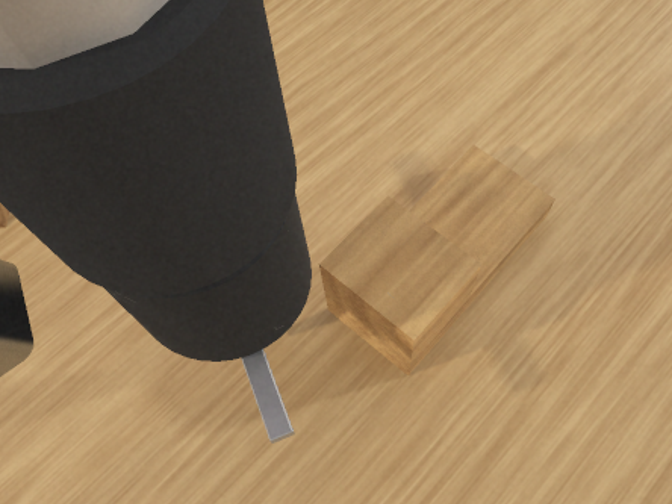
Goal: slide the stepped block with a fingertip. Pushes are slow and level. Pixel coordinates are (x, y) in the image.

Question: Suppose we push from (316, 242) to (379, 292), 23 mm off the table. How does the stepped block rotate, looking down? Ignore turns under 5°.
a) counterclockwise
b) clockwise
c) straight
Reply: a
